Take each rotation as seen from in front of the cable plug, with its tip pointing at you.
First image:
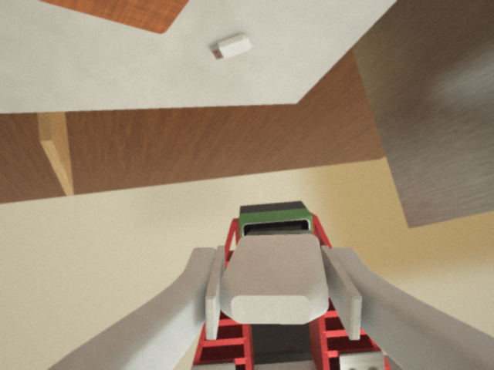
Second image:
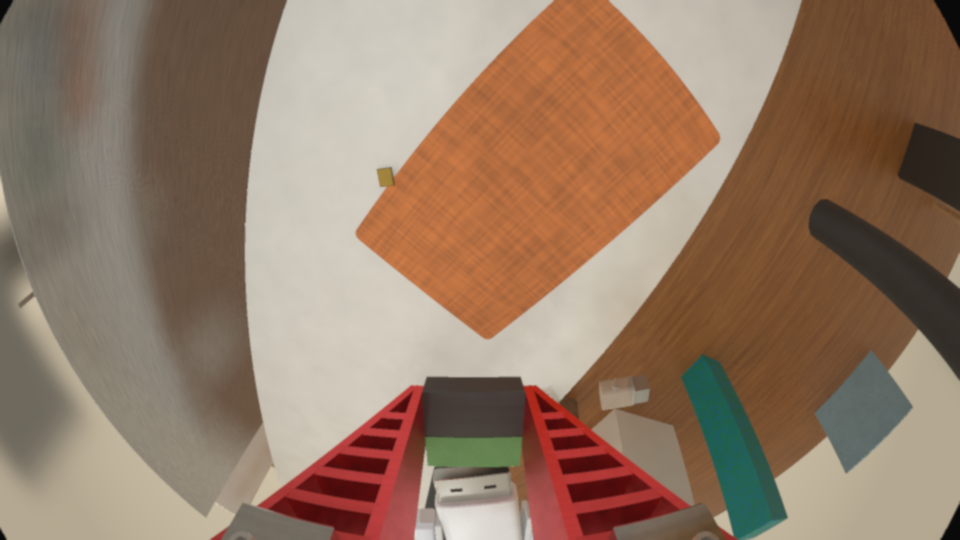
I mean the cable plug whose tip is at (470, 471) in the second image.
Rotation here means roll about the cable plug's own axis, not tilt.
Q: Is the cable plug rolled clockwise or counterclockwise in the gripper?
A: clockwise
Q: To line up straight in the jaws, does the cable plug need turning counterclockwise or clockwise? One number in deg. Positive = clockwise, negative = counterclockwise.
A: -4.3
